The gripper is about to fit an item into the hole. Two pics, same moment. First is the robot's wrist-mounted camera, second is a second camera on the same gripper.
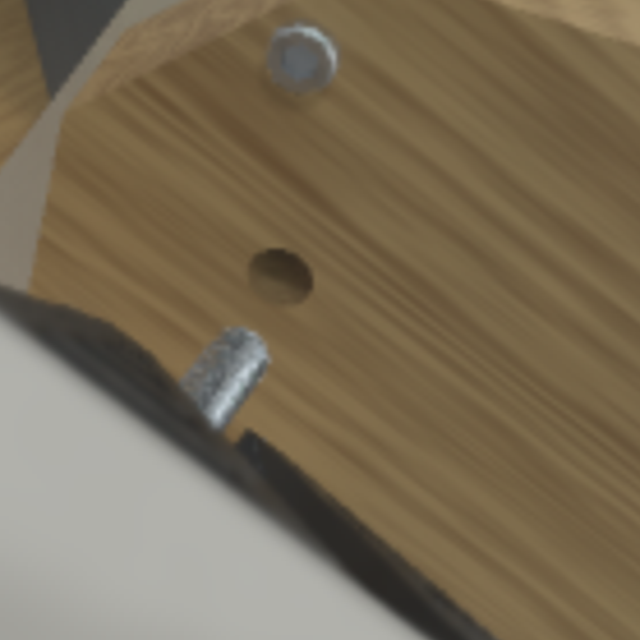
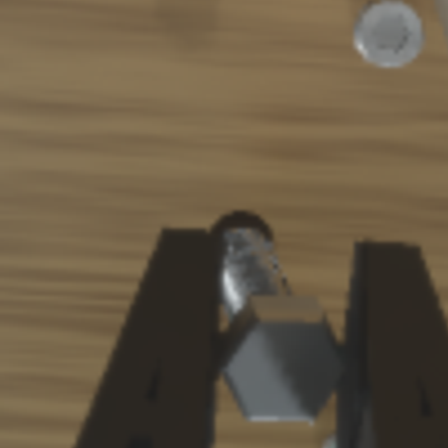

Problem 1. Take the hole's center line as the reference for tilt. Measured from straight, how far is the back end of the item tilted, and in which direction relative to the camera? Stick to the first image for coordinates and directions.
8°, toward the camera
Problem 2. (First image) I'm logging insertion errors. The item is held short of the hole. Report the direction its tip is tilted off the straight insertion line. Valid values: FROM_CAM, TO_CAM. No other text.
FROM_CAM
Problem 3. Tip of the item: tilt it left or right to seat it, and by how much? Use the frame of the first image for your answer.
Left by 6°
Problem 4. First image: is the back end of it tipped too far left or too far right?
left
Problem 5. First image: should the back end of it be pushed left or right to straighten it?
right
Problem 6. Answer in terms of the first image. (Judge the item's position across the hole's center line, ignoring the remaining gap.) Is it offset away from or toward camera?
Away
